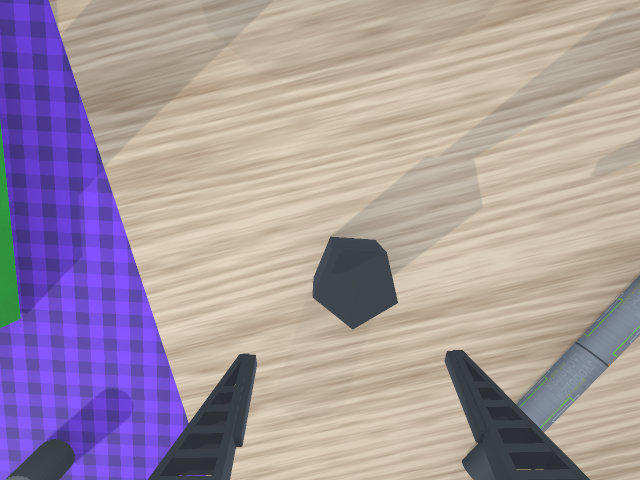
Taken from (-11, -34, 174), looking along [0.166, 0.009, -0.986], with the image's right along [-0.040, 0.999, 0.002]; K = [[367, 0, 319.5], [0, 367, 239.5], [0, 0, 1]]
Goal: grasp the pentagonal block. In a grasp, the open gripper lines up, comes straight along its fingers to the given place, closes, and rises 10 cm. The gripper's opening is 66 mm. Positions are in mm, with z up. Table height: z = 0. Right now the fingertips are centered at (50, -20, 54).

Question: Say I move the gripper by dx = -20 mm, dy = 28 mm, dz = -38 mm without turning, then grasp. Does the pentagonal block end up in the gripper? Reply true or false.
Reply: false

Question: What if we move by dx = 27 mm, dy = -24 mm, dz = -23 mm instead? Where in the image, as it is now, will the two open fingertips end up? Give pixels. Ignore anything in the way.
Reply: (209, 389) and (365, 387)
